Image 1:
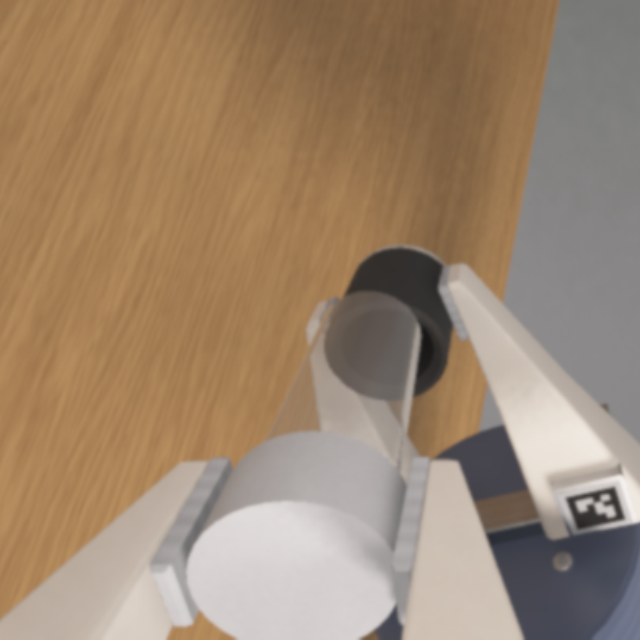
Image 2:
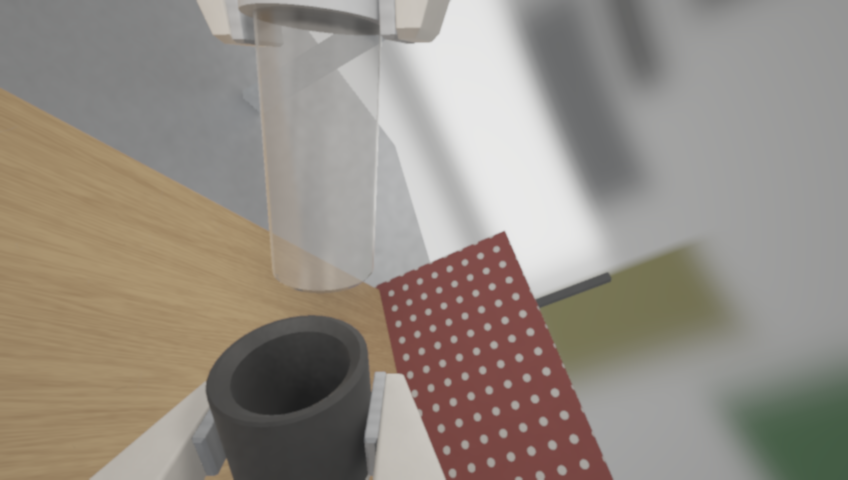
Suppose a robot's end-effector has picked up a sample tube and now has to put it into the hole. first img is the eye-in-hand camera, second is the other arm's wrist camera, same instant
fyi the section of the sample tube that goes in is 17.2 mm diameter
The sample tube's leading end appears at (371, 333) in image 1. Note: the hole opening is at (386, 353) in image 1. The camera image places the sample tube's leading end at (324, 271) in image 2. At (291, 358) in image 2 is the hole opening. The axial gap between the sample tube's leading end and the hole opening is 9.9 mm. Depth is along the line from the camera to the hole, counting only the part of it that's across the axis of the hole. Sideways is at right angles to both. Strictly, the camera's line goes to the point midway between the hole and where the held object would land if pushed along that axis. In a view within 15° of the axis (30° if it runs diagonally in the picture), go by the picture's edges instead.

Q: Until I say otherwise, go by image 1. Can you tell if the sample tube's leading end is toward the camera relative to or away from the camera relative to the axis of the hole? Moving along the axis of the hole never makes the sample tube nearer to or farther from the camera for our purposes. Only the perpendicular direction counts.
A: Toward

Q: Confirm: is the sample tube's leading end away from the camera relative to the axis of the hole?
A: No

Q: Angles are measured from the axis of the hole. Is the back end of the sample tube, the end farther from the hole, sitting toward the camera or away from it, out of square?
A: Toward the camera

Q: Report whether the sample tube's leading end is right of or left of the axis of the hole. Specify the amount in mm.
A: 3.7 mm left

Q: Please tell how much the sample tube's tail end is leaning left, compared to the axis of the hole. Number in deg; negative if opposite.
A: -1.6

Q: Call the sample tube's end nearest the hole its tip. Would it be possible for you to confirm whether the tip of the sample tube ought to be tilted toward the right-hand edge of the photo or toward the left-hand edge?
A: It ought to be tilted toward the right-hand edge.
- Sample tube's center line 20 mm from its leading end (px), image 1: (350, 403)
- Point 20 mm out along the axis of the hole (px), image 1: (364, 425)
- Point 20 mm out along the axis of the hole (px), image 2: (269, 246)
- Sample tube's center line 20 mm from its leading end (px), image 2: (322, 157)
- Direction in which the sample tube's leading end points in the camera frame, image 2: [-0.08, 0.93, 0.36]
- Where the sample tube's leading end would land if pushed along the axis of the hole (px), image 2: (330, 317)
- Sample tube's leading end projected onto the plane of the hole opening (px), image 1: (382, 303)
